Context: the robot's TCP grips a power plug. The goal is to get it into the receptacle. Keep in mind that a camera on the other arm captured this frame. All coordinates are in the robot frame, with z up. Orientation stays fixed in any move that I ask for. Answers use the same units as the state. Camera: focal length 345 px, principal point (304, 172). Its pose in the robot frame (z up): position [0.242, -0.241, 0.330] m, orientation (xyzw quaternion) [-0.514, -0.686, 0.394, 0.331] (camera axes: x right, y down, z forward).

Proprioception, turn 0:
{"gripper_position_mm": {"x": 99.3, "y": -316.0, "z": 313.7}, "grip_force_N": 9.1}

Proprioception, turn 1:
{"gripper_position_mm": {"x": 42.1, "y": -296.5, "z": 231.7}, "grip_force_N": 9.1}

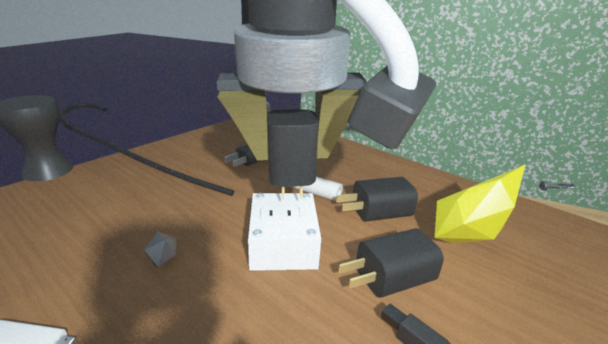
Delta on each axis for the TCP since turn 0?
{"x": -57.2, "y": 19.5, "z": -82.0}
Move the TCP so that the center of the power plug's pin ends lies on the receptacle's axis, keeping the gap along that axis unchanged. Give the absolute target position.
{"x": 52.3, "y": -301.9, "z": 231.7}
